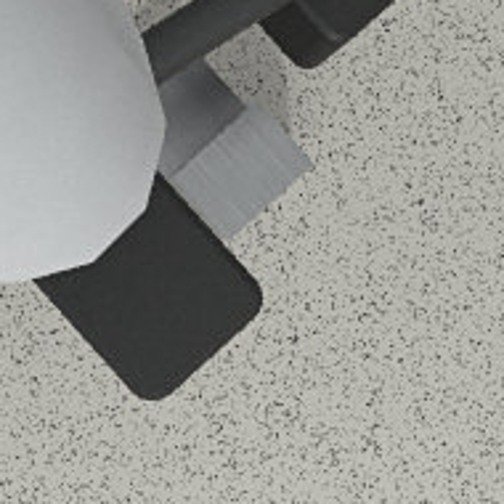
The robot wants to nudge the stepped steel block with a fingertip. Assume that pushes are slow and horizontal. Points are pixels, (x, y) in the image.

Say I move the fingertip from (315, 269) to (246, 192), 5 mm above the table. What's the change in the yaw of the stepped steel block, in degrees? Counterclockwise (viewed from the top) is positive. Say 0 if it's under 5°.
0
